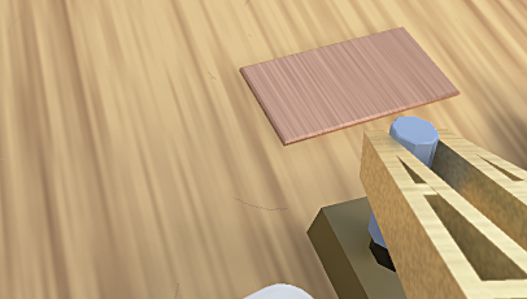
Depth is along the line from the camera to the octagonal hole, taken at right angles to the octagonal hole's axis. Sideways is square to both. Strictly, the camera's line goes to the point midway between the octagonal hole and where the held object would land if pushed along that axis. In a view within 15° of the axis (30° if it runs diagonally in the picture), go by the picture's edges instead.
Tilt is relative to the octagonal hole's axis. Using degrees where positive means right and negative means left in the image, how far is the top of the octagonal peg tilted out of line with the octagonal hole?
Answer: -15.6°

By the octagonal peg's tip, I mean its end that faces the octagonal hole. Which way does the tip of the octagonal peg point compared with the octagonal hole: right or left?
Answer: Right

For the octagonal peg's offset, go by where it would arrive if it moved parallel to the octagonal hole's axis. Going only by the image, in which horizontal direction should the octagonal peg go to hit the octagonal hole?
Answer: Rightward

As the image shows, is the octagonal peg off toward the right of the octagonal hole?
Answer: No

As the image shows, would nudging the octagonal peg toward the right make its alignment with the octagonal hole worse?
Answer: No

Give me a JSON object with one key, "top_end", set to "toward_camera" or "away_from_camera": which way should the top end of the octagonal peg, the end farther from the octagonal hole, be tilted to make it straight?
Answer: {"top_end": "toward_camera"}

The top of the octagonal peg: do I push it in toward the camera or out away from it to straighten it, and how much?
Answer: In toward the camera, 7.5 degrees
